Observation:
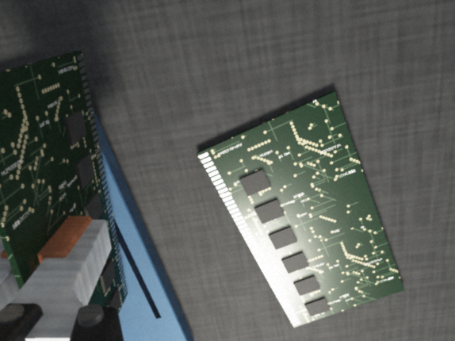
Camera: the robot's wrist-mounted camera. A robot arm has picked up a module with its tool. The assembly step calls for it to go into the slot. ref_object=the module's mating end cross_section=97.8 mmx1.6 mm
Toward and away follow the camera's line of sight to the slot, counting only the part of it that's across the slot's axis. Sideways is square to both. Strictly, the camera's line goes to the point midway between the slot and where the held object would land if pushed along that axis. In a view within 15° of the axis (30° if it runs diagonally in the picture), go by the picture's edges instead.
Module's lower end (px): [106, 191]
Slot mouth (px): [115, 227]
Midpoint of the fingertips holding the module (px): [68, 235]
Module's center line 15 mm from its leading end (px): [90, 212]
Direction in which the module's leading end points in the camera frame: [0.02, -0.46, 0.89]
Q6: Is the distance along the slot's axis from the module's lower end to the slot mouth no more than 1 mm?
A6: Yes
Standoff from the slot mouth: 0.6 mm
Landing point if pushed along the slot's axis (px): [107, 190]
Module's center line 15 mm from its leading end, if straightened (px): [91, 211]
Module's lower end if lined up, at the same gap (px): [114, 228]
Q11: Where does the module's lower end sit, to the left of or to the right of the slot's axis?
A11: Left
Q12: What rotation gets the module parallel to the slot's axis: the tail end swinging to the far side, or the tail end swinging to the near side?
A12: Near side
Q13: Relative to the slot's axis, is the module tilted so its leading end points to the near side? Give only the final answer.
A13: Yes
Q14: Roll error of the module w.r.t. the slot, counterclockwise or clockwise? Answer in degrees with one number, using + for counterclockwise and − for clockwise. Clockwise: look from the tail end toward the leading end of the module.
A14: -14
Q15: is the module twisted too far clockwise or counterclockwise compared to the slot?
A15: clockwise
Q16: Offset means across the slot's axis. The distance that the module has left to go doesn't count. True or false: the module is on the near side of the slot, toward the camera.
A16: True
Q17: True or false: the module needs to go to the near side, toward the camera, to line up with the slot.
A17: False
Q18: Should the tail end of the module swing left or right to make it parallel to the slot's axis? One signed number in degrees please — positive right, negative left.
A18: +1
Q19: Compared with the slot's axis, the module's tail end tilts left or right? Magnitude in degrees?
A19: Left, 1°
